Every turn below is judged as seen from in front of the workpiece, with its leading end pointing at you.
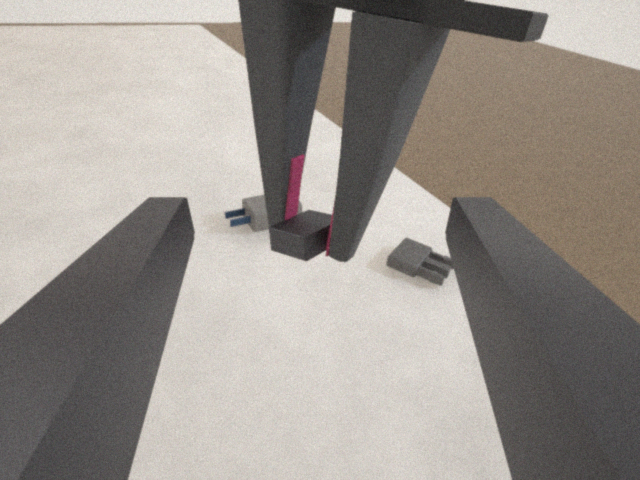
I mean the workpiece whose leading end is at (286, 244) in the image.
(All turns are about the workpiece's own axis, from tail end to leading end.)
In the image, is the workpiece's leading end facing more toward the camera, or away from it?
Toward
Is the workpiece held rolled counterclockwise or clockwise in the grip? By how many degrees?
Counterclockwise, 13°
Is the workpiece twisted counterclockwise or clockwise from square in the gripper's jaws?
Counterclockwise
